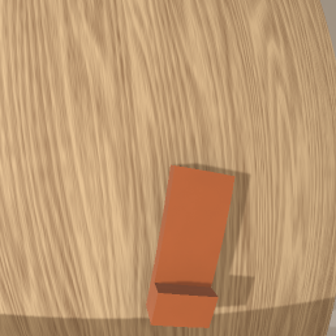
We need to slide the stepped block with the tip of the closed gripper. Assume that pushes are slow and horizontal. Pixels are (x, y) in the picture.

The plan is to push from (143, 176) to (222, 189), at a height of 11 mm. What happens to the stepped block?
It slides, and turns clockwise by about 30° (seen from above).
